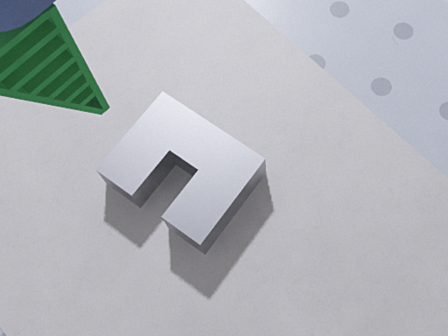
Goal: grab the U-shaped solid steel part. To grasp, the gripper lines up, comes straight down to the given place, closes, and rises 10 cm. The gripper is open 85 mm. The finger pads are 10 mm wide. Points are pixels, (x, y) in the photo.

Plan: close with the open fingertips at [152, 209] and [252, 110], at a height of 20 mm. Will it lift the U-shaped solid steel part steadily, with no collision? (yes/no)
yes
